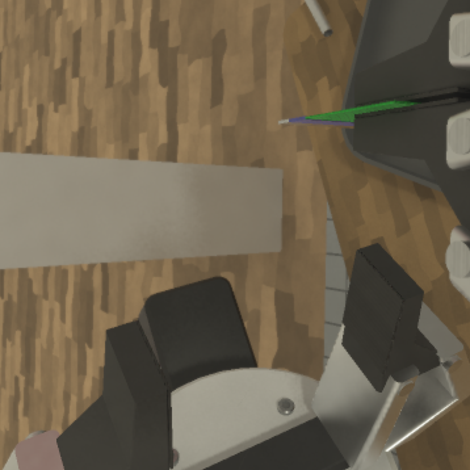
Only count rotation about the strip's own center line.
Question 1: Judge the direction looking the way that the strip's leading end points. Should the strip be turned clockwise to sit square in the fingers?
yes
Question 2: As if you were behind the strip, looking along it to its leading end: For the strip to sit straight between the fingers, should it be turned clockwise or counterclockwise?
clockwise
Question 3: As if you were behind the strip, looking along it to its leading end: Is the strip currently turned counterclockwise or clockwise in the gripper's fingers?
counterclockwise
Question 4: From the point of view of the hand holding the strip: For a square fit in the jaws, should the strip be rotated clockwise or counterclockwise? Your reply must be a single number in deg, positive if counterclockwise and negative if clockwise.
-1.6
